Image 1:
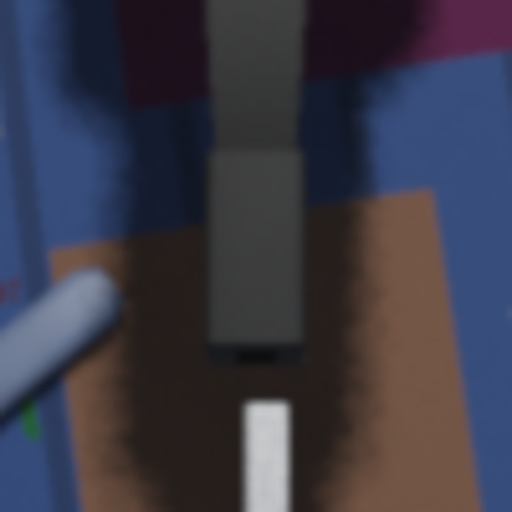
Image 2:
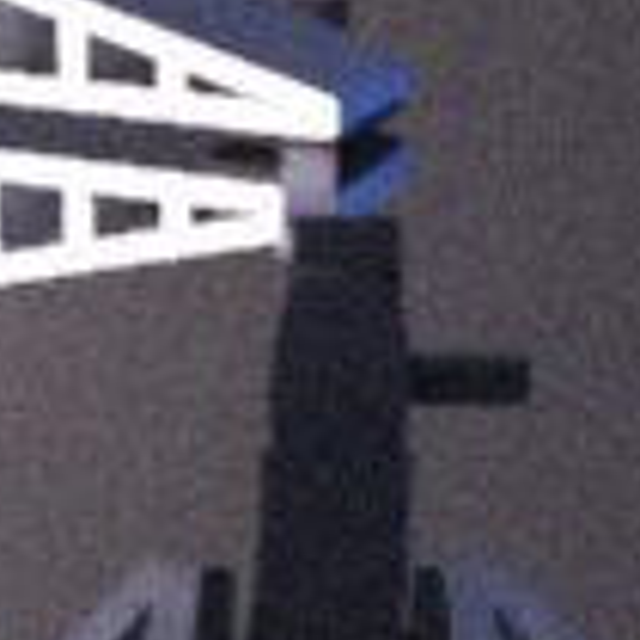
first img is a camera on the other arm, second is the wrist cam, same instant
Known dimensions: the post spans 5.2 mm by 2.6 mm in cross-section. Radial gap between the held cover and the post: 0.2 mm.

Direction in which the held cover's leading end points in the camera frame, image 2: [0.03, -0.37, 0.93]
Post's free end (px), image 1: [267, 409]
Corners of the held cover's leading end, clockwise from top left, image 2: [292, 213], [401, 215], [399, 289], [291, 287]
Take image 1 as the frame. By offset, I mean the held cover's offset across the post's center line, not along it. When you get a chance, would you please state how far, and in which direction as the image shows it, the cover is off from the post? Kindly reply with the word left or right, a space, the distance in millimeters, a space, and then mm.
left 0.7 mm
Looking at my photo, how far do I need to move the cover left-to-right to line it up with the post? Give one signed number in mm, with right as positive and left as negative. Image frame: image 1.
+0.7 mm
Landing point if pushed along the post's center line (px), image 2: [346, 235]
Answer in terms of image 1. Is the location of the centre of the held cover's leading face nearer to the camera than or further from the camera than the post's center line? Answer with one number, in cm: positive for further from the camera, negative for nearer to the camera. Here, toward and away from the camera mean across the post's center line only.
0.36
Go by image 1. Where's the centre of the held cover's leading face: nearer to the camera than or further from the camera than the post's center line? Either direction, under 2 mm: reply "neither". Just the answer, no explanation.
Further
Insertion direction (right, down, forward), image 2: [0.01, -0.37, 0.93]
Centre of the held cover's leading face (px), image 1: [256, 357]
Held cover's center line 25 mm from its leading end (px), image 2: [341, 361]
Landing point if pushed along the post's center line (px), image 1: [256, 417]
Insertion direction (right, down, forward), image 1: [0.00, 1.00, -0.07]
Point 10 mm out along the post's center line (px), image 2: [305, 282]
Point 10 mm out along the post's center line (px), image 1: [267, 267]
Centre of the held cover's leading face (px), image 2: [346, 251]
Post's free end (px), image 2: [306, 242]
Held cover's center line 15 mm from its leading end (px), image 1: [256, 153]
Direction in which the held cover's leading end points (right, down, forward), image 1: [0.00, 1.00, -0.05]
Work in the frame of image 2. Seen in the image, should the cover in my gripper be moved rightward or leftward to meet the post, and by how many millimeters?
Leftward, 3.6 mm
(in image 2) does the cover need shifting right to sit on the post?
no
